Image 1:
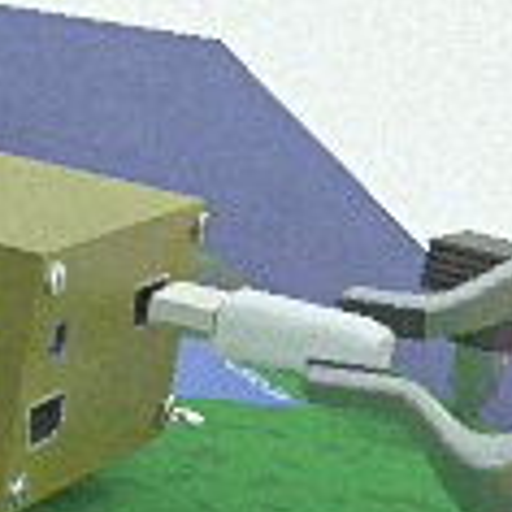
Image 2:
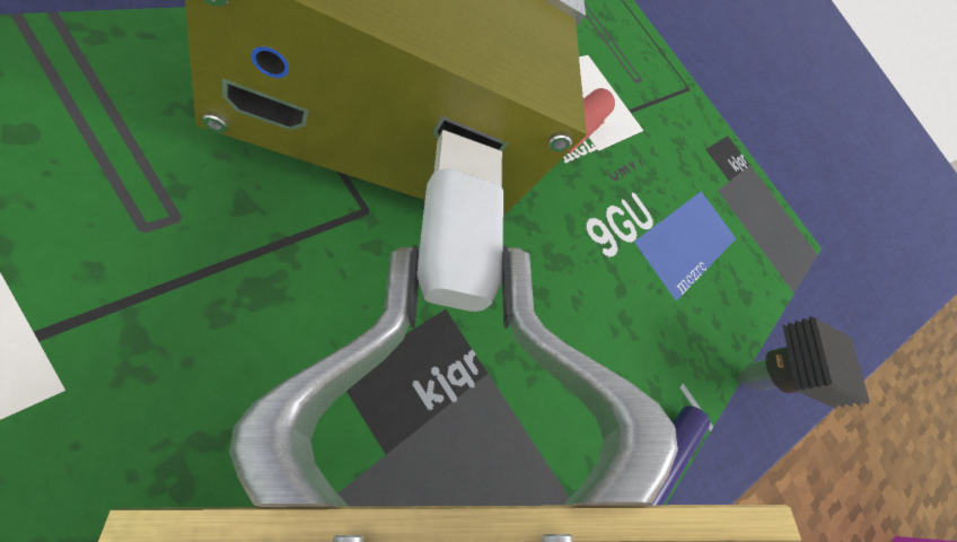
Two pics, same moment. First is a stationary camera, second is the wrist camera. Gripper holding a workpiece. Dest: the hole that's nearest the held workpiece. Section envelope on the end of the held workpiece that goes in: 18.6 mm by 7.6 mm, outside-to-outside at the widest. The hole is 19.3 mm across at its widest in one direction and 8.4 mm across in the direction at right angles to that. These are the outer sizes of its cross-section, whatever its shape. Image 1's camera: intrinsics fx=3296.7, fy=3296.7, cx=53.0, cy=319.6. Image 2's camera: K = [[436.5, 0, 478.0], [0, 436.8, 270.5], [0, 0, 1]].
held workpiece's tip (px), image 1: (162, 305)
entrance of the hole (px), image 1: (148, 302)
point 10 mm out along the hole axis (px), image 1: (193, 313)
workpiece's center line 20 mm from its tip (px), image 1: (251, 327)
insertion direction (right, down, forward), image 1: [-0.92, -0.23, 0.31]
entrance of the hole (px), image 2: (468, 141)
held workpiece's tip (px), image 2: (468, 148)
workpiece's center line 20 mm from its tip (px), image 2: (464, 204)
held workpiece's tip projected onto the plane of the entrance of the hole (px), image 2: (468, 141)
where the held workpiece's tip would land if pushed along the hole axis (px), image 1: (149, 302)
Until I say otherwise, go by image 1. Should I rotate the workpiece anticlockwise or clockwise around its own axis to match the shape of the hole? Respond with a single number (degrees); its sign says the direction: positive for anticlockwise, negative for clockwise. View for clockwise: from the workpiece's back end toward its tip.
-2.3
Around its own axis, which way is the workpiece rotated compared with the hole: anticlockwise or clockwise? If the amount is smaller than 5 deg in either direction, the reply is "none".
none
